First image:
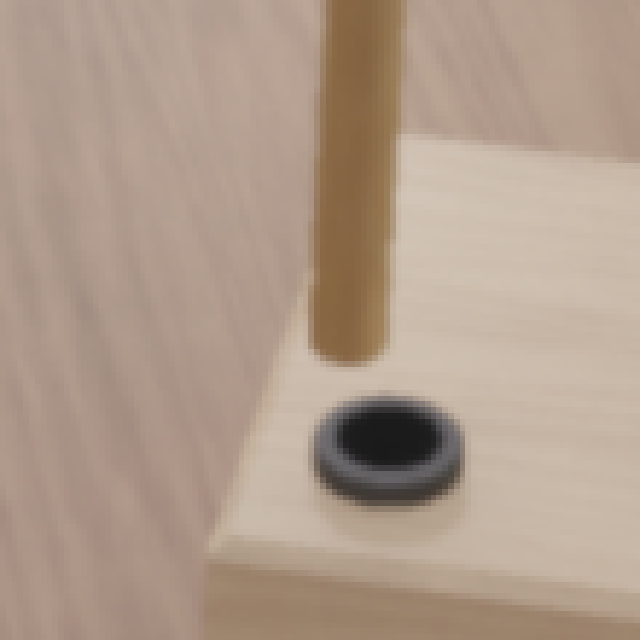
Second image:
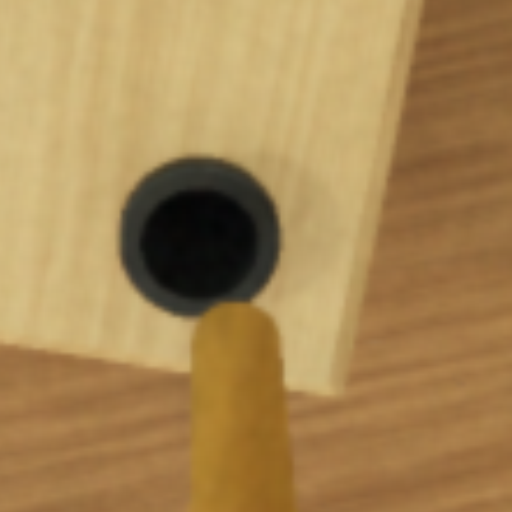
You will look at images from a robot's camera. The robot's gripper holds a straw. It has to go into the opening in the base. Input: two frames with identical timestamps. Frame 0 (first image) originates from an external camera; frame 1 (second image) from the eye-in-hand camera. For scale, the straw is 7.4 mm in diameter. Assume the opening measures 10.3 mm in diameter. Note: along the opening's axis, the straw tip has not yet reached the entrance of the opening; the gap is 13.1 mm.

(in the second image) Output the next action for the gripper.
Shift the straw 3.1 mm left and 4.0 mm toward the camera. Then guide it straight in.
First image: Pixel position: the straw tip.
(347, 341)
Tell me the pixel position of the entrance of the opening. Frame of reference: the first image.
(389, 437)
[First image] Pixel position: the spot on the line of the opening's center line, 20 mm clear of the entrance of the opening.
(394, 261)
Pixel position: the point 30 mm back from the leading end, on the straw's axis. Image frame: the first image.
(361, 68)
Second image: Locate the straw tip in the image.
(236, 344)
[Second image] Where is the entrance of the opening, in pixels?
(199, 244)
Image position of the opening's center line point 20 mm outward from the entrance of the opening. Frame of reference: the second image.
(198, 329)
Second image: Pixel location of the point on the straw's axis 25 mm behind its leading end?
(241, 467)
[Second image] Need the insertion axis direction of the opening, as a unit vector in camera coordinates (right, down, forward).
[-0.01, -0.26, 0.97]
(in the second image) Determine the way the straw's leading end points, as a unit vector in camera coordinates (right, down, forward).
[-0.01, -0.23, 0.97]
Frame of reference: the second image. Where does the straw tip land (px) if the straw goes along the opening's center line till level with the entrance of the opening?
(234, 287)
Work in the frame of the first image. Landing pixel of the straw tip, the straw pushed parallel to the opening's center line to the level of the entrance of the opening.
(345, 456)
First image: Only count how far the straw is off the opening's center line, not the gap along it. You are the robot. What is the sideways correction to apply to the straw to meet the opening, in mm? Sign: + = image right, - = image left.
+4.0 mm
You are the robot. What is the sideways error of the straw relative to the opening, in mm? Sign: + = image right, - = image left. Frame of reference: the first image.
-4.0 mm
